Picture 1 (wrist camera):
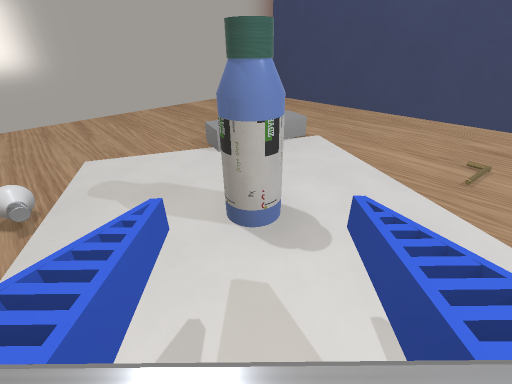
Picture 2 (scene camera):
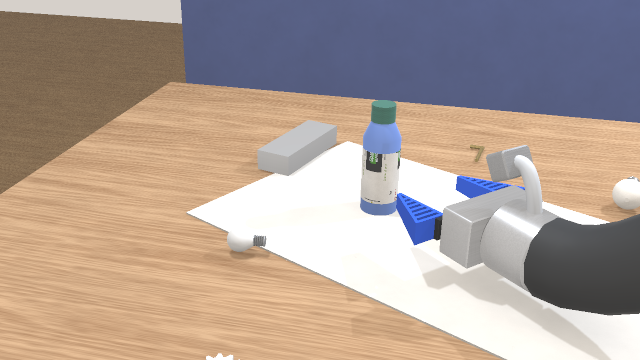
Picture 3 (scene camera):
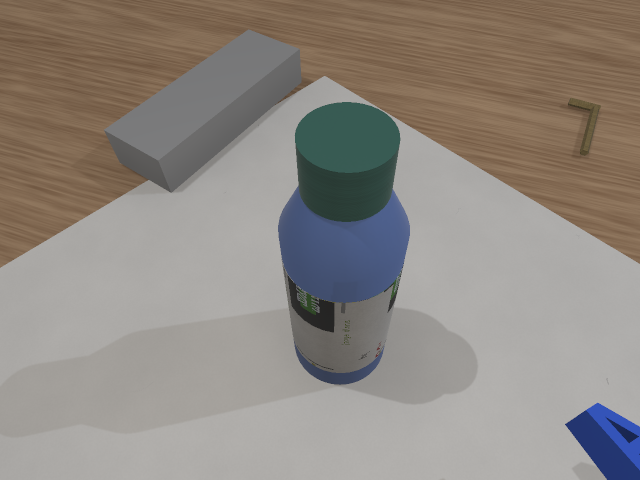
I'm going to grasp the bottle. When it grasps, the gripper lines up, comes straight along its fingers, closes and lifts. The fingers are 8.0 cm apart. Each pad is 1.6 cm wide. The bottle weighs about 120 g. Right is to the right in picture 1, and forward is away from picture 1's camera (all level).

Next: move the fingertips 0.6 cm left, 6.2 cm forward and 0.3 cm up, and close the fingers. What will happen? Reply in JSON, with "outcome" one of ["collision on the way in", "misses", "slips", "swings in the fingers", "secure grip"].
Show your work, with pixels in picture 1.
Open fingertips: (185, 155) and (310, 153)
Their height above the table: 5.6 cm
Way in: clear.
The fingers overlap it by 0.3 cm from their tips.
They meet a corner or a slope.
That's too steep for friction to hold.
Answer: {"outcome": "slips"}
